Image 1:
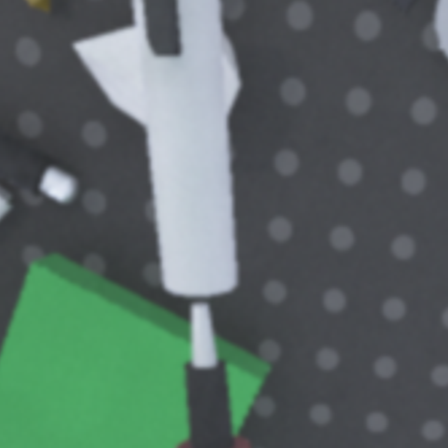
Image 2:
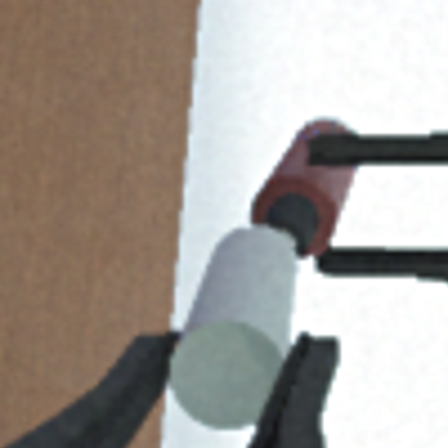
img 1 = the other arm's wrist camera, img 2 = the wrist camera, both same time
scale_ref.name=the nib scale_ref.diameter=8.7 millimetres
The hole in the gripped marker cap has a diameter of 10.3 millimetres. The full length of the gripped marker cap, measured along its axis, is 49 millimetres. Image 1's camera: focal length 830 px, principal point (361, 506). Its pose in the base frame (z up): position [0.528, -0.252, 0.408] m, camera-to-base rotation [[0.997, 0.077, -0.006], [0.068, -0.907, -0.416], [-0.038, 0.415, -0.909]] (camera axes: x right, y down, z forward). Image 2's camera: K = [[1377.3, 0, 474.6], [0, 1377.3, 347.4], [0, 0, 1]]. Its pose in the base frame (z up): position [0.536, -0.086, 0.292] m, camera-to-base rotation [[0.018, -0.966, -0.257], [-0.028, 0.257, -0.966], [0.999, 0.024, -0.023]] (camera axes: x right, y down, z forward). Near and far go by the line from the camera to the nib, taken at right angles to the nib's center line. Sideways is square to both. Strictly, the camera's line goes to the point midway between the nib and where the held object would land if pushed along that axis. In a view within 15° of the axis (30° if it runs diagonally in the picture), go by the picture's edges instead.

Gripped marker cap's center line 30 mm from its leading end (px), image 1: (185, 102)
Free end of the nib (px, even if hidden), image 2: (271, 263)
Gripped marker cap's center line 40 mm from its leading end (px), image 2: (234, 352)
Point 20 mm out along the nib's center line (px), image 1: (189, 186)
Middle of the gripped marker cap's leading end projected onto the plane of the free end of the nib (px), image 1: (202, 301)
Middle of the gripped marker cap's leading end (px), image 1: (200, 285)
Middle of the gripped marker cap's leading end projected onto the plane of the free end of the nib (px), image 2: (257, 262)
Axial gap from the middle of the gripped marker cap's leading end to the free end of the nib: 3.0 mm
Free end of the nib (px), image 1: (199, 304)
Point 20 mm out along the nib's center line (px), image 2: (250, 302)

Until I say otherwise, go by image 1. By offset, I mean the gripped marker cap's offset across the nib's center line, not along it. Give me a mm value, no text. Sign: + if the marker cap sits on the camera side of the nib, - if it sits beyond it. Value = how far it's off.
-1.9

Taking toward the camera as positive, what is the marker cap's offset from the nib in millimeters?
-1.9 mm

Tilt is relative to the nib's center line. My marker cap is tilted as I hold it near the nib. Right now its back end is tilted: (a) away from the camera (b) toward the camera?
b

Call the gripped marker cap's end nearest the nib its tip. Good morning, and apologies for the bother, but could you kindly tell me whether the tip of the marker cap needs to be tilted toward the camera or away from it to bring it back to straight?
Toward
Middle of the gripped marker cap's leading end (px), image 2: (254, 268)
